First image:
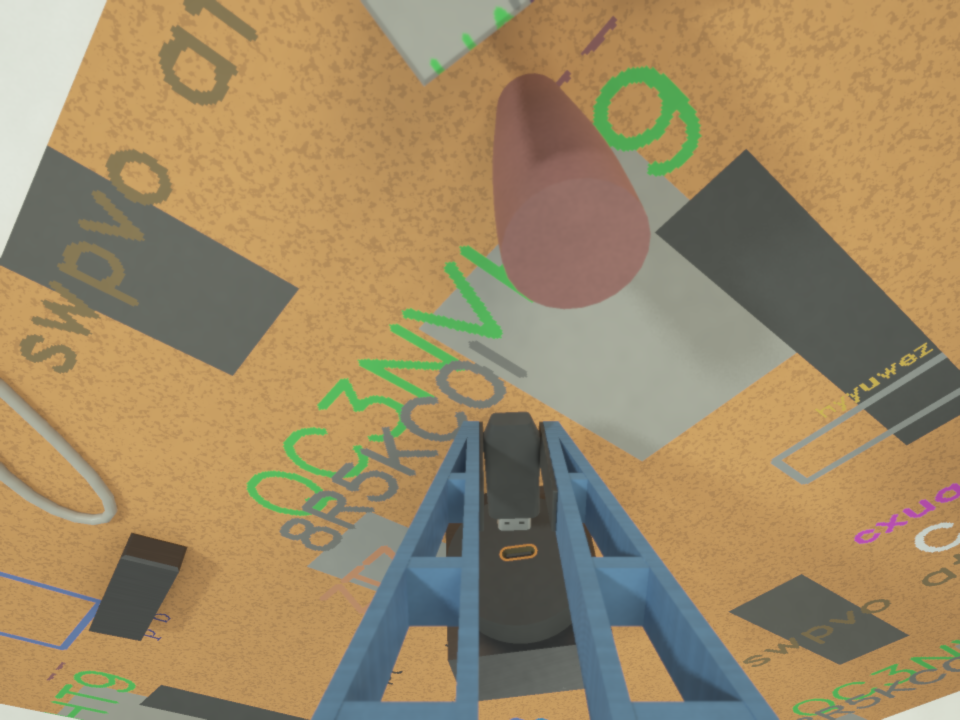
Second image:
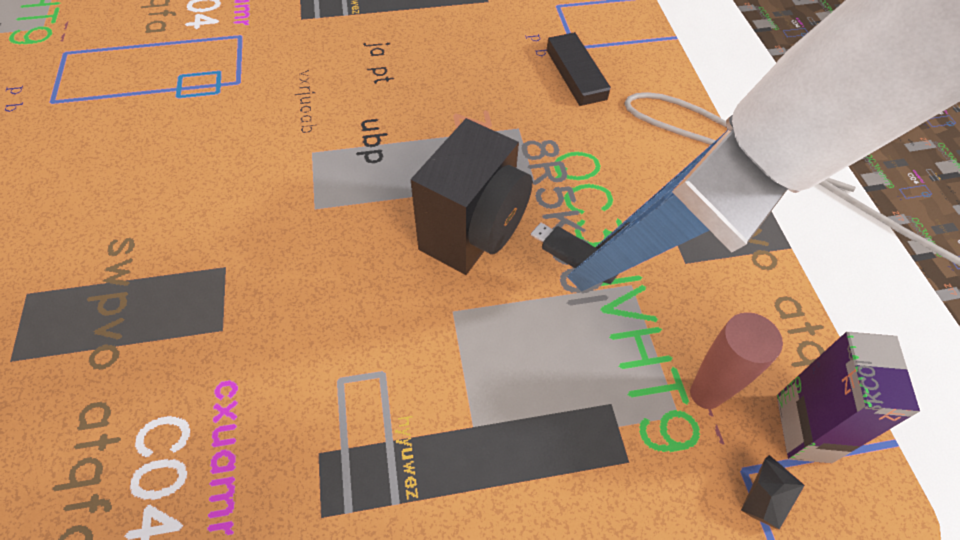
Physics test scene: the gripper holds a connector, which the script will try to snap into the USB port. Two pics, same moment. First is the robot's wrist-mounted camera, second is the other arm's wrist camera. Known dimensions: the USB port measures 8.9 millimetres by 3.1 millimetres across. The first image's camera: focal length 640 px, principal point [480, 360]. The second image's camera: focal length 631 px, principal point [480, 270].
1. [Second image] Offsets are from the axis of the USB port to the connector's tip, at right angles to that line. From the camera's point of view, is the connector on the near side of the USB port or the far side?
The near side.
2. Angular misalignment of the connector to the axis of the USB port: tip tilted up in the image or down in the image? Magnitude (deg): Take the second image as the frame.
4° up
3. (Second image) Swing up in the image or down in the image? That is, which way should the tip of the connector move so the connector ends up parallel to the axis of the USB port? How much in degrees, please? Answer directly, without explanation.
4° down
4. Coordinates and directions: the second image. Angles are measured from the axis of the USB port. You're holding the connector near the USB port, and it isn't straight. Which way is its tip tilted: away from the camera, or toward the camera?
away
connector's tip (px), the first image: [514, 526]
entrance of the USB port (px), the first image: [518, 552]
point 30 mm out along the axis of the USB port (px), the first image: [504, 481]
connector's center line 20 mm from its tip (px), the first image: [512, 476]
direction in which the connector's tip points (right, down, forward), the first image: [0.06, 0.75, 0.66]
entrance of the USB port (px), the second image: [510, 216]
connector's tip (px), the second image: [535, 228]
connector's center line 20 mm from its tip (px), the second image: [575, 252]
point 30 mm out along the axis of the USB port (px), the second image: [572, 247]
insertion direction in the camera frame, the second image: [-0.85, -0.45, 0.27]
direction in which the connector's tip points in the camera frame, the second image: [-0.80, -0.51, 0.32]
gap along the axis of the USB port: 12.6 mm
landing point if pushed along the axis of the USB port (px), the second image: [510, 216]
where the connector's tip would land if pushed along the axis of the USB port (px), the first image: [519, 554]
